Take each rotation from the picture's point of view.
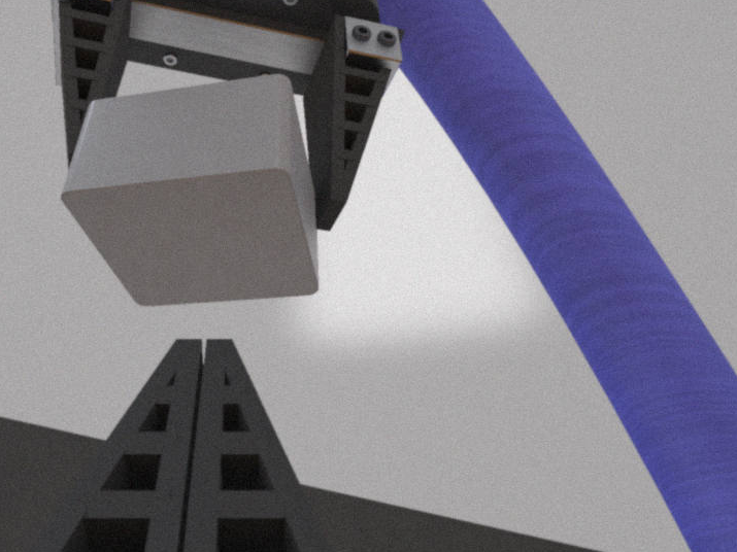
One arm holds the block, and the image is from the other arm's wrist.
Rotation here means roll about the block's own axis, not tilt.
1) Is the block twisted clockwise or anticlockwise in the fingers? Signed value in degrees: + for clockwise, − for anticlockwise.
-25
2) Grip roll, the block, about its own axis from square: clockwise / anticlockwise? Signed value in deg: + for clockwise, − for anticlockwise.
-25
